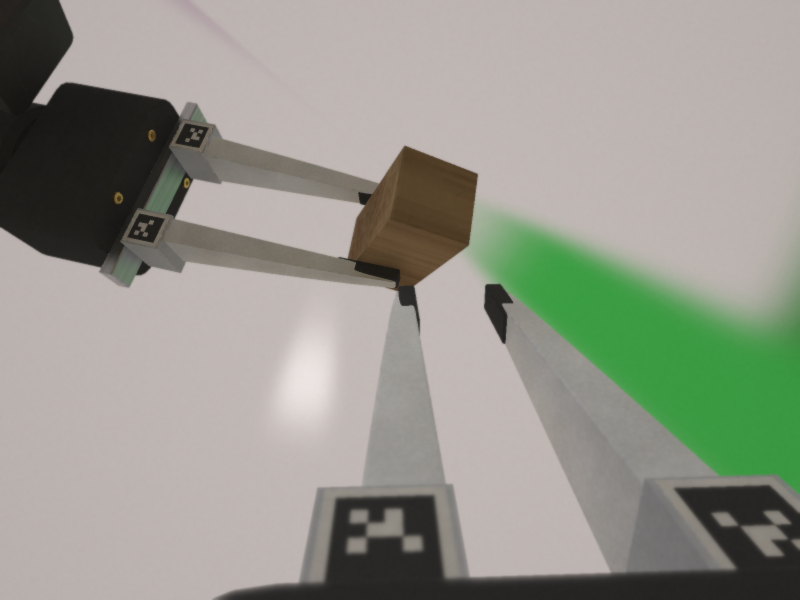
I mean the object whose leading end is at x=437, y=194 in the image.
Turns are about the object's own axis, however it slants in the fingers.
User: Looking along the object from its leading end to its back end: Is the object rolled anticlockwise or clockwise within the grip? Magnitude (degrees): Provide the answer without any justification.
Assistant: Anticlockwise, 5 deg
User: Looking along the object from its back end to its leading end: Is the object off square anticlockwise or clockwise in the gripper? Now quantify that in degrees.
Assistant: Clockwise, 5 deg
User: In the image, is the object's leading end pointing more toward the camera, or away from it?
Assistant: Toward
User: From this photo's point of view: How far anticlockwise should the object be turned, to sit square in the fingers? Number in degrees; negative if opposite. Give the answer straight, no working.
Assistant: -5
